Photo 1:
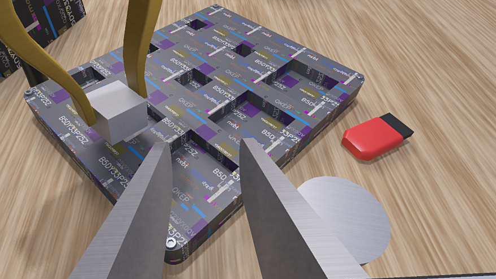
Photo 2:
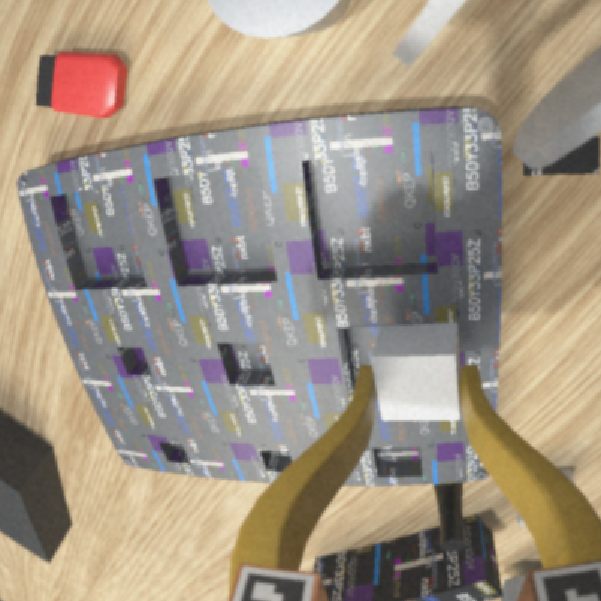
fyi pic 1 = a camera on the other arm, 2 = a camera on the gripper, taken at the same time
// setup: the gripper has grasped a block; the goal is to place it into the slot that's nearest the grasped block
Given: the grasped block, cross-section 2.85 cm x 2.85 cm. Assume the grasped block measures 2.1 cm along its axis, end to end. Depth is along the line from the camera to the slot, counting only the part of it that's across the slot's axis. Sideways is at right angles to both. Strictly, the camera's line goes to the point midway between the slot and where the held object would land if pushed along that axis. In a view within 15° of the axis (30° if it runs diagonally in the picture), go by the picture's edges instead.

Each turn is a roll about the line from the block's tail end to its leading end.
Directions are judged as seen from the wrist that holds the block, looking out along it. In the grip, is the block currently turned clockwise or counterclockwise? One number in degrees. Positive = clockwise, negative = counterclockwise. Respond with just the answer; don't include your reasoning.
-6.4
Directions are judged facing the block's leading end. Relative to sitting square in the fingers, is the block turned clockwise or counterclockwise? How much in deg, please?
6.4 degrees clockwise
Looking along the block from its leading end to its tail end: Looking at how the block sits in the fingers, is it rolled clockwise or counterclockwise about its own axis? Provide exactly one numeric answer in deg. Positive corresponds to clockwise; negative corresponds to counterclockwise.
+6.4
